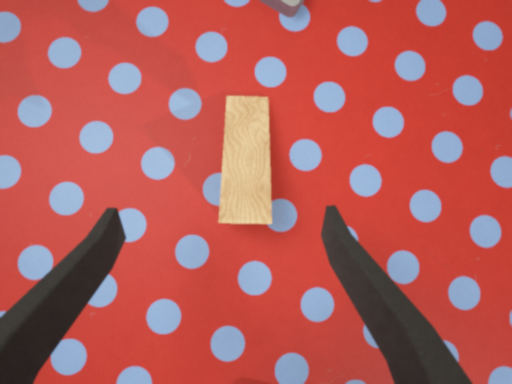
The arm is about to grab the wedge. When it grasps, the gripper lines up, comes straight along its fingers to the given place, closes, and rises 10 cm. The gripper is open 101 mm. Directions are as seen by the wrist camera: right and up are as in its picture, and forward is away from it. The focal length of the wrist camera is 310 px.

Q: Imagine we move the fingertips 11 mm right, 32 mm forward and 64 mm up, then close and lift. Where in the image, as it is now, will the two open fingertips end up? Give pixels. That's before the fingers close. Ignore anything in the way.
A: (163, 112) and (329, 112)

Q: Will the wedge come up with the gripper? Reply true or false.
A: false

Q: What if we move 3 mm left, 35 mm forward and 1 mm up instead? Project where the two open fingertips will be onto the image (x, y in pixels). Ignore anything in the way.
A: (142, 215) and (306, 214)

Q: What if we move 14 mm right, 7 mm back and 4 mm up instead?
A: (144, 215) and (354, 213)

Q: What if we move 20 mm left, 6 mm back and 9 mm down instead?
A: (73, 243) and (284, 240)
